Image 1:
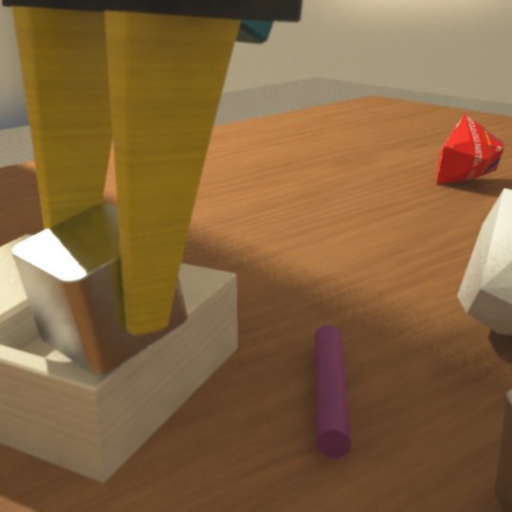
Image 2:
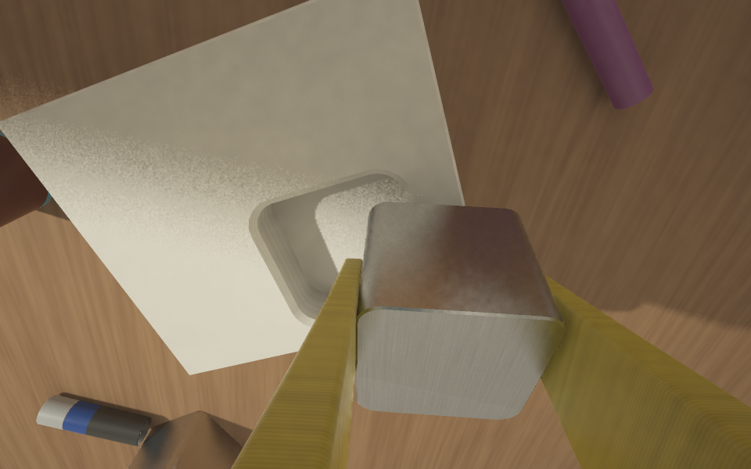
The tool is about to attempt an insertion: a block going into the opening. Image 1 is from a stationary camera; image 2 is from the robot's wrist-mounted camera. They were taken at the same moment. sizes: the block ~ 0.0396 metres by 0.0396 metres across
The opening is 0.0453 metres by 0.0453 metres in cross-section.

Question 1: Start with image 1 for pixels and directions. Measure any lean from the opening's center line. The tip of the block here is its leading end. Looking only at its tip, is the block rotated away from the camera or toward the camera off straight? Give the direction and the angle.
Away from the camera, 5°
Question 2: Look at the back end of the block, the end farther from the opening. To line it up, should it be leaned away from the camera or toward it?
Away
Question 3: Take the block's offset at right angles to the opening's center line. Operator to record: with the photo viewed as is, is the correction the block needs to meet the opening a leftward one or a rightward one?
Leftward
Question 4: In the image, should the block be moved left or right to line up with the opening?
Left
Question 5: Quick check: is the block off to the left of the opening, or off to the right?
It's off to the right.
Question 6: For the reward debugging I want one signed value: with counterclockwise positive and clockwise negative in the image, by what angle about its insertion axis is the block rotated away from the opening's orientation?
-20°
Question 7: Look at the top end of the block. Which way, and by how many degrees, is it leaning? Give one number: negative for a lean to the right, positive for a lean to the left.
+10°
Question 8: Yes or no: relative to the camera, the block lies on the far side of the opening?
No
